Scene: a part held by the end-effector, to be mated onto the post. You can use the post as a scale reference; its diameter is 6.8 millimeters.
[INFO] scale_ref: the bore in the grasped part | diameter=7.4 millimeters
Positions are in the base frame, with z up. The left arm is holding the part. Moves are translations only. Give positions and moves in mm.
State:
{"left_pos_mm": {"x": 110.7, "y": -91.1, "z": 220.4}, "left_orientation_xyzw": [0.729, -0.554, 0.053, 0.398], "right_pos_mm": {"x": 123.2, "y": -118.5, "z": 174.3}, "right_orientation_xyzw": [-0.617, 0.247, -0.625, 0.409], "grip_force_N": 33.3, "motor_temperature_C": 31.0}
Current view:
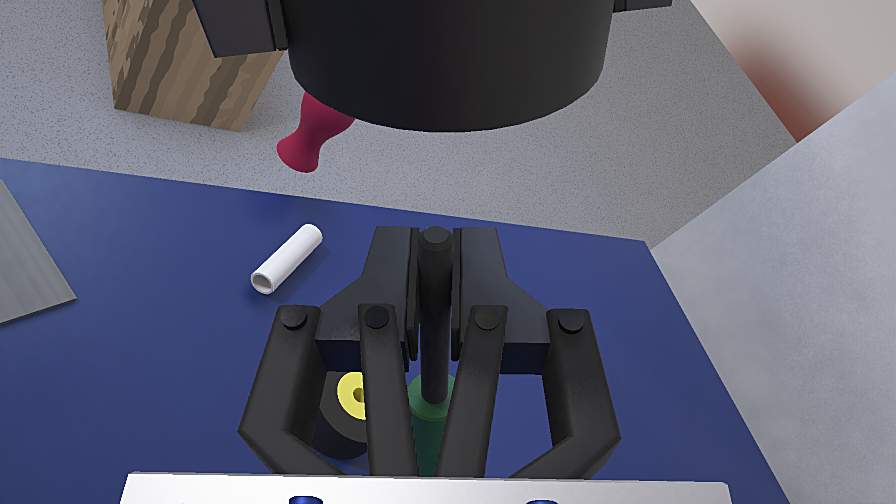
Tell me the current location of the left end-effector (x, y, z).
{"x": 110.7, "y": -91.1, "z": 220.4}
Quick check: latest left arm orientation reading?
[0.729, -0.554, 0.053, 0.398]
